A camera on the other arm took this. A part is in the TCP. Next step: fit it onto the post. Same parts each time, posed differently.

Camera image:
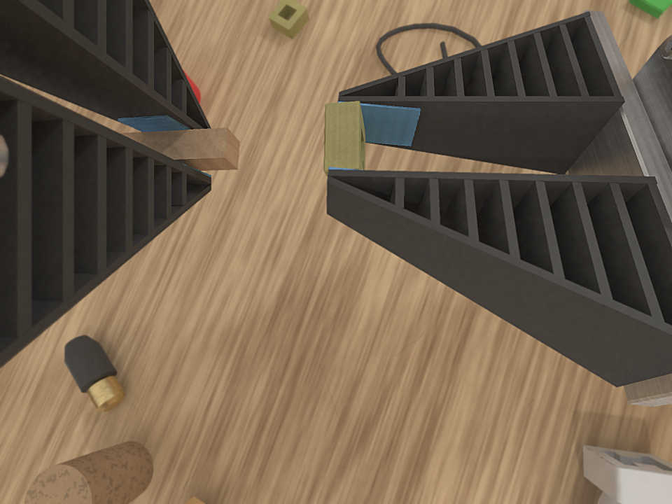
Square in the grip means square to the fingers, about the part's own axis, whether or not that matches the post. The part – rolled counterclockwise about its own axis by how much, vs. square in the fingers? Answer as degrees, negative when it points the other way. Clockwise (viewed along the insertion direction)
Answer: +21
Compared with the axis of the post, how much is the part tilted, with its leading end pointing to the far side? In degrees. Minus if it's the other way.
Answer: 0
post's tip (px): (232, 149)

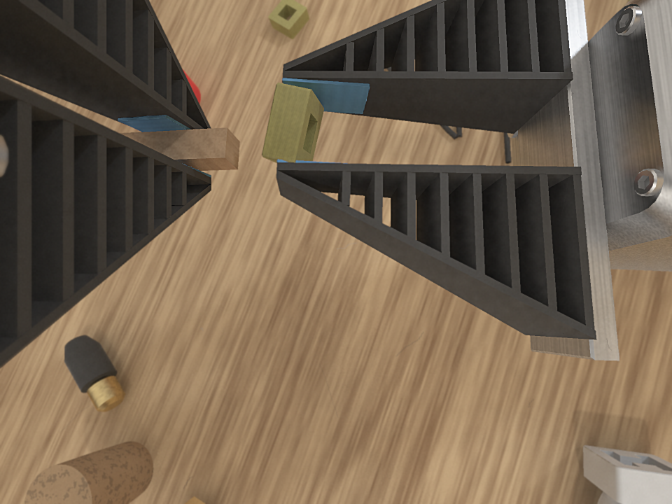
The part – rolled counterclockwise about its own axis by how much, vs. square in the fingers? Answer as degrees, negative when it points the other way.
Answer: +17
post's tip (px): (232, 149)

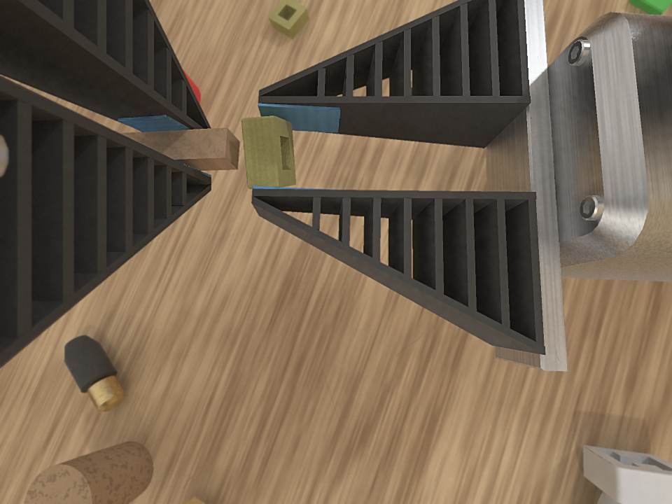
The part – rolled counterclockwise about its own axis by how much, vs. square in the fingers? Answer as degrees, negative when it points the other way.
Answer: +22
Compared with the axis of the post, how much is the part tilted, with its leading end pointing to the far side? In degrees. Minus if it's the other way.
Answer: 0
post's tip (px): (232, 149)

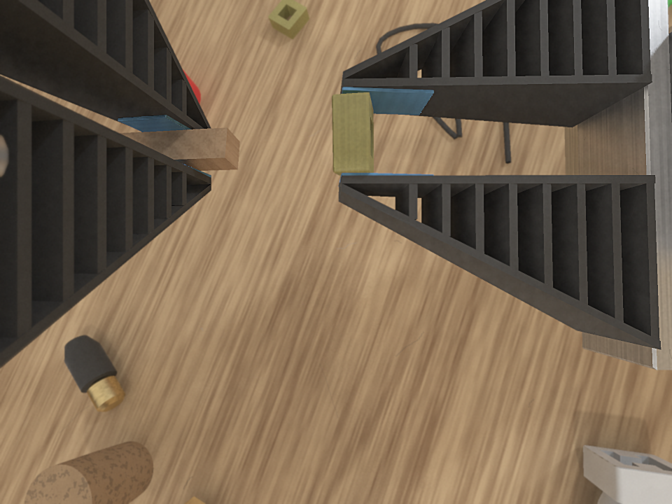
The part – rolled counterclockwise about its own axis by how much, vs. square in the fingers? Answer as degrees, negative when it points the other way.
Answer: +10
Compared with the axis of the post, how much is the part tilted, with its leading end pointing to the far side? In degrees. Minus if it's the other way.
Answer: 0
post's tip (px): (232, 149)

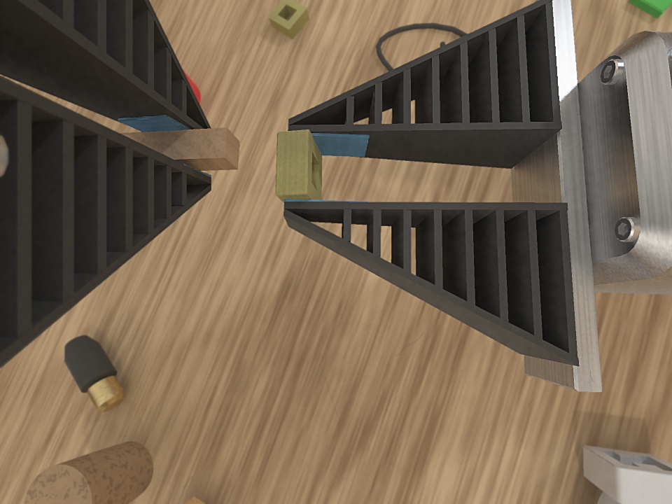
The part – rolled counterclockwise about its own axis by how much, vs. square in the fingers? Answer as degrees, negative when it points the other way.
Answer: 0
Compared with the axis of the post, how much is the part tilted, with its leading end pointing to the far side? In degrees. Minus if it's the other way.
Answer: 0
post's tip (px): (232, 149)

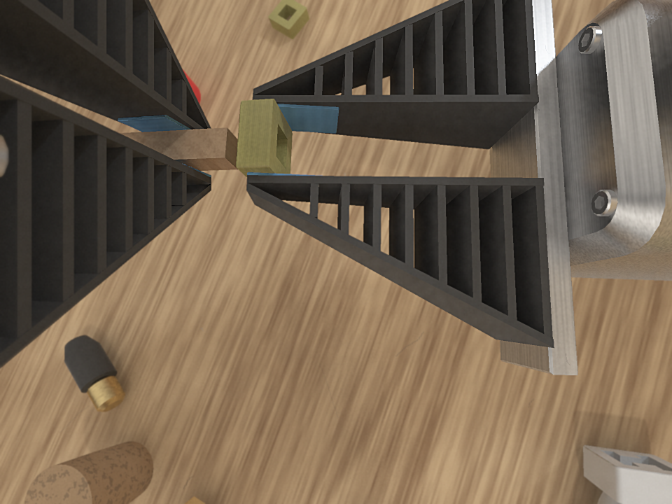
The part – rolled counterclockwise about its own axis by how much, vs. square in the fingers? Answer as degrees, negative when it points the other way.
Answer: 0
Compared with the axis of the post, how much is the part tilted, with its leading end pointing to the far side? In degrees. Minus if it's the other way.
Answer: 0
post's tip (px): (232, 149)

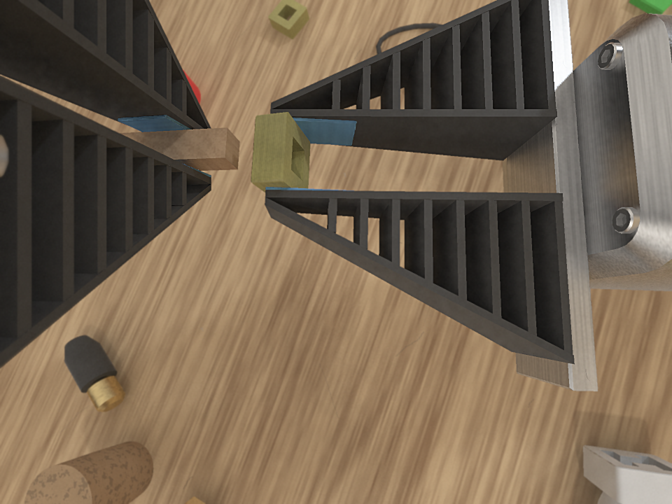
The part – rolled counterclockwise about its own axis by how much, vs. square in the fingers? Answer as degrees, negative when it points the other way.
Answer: 0
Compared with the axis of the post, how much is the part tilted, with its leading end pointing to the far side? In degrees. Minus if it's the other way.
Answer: +6
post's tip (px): (232, 149)

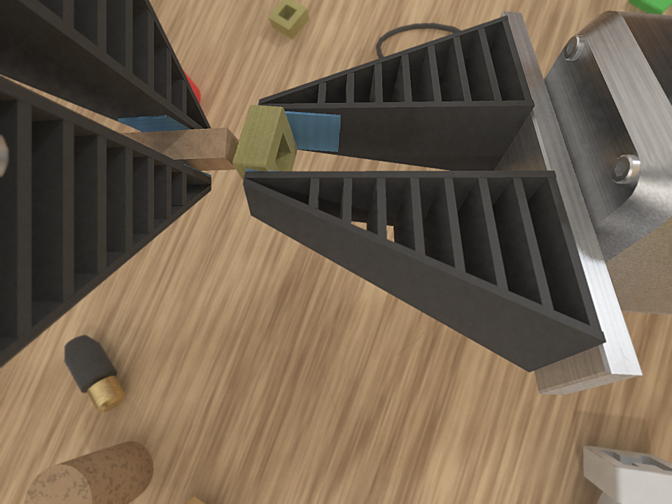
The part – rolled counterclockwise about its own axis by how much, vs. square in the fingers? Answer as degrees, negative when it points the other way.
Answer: +8
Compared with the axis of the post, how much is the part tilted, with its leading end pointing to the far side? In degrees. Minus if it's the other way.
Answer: +3
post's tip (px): (232, 149)
